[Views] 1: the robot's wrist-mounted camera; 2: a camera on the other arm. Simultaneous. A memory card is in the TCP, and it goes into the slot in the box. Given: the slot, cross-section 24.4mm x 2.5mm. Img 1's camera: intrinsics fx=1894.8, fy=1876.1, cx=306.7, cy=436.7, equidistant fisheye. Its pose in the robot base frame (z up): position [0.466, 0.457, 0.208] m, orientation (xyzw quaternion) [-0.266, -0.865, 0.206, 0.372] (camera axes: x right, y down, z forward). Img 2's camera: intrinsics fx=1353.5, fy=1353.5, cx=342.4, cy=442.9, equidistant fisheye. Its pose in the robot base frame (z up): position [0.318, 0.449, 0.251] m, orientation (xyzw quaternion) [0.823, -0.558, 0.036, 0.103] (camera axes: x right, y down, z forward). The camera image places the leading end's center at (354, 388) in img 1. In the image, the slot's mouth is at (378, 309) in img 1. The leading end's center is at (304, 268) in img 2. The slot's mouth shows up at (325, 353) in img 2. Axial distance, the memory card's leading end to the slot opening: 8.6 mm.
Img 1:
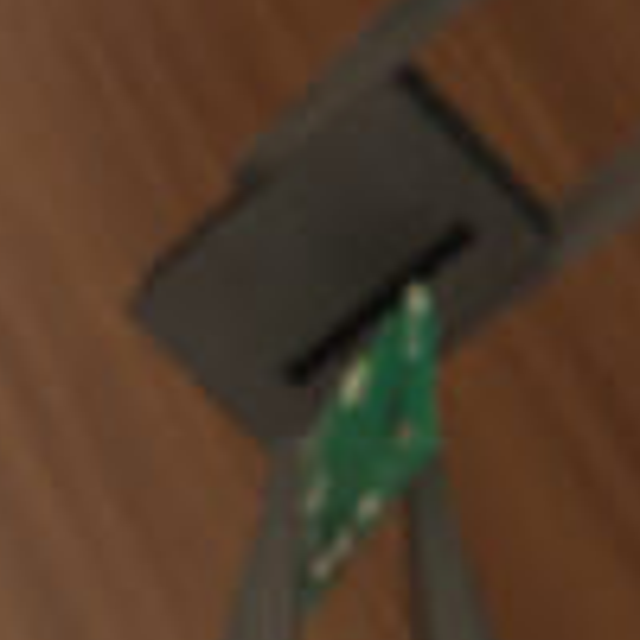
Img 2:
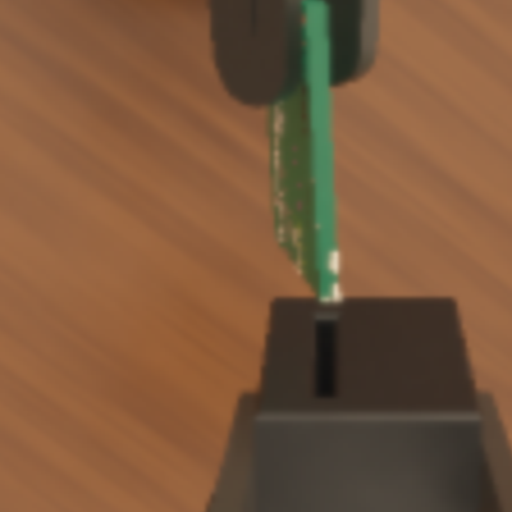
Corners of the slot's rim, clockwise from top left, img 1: (281, 376), (462, 223), (479, 241), (297, 392)
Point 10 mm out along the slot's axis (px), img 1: (373, 346)
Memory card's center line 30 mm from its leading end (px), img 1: (344, 538)
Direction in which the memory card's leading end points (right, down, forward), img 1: [0.05, -0.44, 0.90]
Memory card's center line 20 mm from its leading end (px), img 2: (295, 97)
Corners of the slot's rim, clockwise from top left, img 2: (316, 315), (336, 315), (335, 396), (312, 396)
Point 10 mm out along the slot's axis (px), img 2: (324, 269)
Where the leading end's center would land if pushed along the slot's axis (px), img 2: (305, 337)
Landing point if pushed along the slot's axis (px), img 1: (359, 355)
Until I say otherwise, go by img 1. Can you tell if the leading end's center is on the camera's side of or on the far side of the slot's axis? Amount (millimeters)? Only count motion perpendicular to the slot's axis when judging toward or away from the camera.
Far side, 5 mm
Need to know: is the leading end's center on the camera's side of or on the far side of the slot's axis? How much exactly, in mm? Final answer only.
Far side, 5 mm
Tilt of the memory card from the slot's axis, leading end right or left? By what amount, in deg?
Left, 2 deg
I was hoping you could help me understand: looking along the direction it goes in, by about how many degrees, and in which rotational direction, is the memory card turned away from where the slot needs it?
14° counterclockwise
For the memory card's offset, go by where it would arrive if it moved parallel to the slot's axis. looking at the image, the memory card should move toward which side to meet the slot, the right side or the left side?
the right side
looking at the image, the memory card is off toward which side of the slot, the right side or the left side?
the left side
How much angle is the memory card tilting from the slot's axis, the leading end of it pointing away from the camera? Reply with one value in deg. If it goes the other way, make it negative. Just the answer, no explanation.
-1
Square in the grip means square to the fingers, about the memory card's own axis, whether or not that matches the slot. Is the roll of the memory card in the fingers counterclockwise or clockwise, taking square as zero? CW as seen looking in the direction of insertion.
Clockwise
